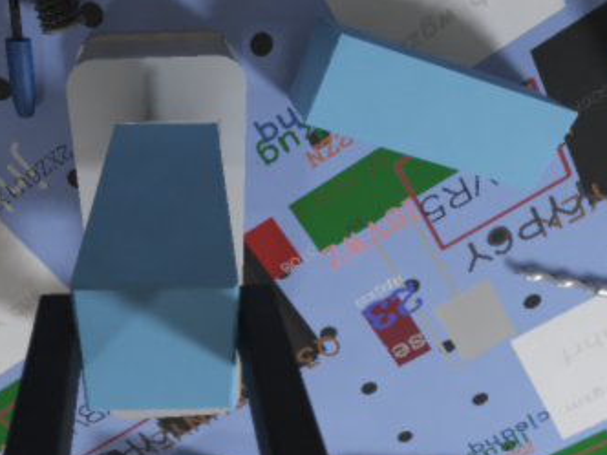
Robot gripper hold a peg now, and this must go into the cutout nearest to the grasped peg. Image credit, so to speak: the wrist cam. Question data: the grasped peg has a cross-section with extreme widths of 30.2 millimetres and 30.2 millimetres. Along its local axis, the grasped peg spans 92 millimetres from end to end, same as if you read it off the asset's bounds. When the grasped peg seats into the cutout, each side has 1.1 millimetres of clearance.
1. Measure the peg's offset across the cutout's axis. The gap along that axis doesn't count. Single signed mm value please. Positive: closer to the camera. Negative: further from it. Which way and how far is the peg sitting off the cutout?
4.7
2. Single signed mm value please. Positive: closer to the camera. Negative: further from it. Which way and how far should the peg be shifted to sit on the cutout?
-4.7
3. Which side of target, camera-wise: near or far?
Near.
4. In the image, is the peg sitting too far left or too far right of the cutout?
Left
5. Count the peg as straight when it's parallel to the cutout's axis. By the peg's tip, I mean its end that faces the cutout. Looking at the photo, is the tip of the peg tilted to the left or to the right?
To the right.
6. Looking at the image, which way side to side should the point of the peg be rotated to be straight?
Left
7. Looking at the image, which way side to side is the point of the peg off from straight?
Right
